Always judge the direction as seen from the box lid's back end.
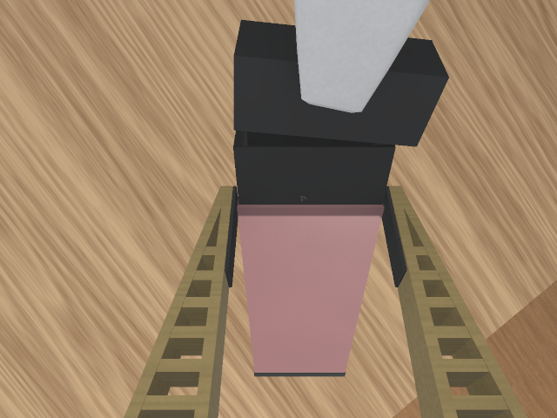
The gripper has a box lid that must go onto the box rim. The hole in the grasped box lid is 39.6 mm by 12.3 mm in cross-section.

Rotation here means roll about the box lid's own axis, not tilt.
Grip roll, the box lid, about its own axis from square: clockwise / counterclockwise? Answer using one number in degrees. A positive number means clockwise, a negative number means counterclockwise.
-10
